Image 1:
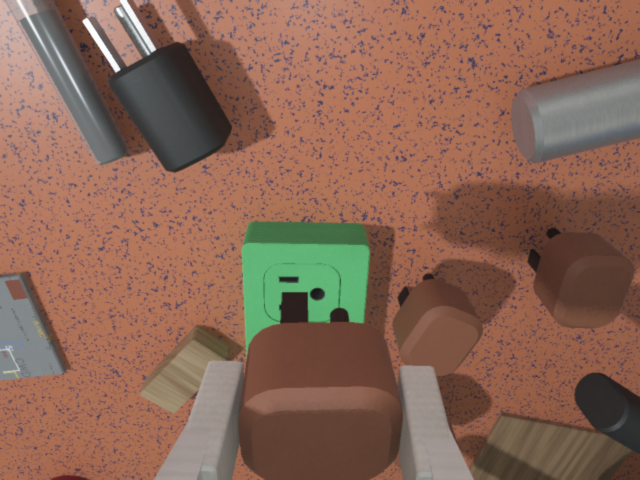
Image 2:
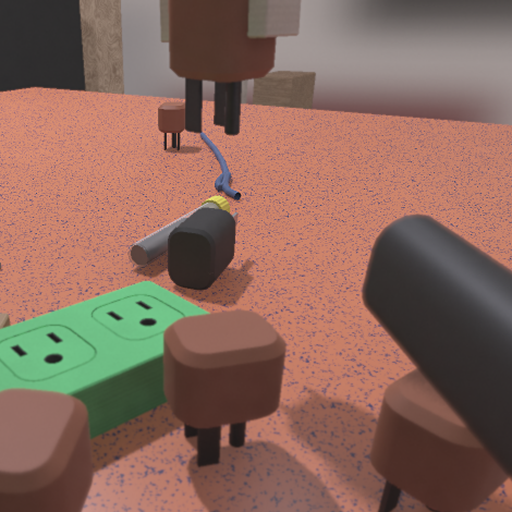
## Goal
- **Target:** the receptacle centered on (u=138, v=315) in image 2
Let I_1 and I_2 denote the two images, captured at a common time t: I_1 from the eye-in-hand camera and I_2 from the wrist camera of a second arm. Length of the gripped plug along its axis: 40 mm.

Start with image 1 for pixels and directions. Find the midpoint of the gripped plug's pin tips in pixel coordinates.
(315, 314)

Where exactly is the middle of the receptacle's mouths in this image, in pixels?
(302, 294)

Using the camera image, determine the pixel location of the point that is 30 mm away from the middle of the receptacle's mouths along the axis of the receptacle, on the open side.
(301, 343)

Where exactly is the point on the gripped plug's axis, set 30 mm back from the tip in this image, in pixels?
(319, 406)

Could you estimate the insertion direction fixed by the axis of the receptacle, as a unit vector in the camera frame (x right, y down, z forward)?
[-0.04, -0.45, 0.89]

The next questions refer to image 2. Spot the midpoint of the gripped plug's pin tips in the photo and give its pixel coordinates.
(218, 131)

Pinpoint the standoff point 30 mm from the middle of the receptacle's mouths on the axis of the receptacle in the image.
(135, 234)

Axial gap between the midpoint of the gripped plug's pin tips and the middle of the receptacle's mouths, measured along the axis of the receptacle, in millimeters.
58.5 mm

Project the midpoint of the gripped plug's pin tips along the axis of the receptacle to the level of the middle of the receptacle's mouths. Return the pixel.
(212, 293)

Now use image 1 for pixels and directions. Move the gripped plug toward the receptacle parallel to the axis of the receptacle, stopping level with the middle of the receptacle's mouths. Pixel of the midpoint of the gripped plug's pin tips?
(313, 218)

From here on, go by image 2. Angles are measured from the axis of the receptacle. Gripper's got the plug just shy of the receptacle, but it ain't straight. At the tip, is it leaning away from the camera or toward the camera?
Away

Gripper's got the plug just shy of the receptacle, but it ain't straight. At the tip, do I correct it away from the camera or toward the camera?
Toward

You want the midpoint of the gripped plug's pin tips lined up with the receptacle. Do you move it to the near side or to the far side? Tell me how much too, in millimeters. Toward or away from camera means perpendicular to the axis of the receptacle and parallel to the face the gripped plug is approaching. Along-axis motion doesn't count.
near side, 17.6 mm

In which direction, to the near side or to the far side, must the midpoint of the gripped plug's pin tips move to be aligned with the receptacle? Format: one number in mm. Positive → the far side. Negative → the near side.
-17.6
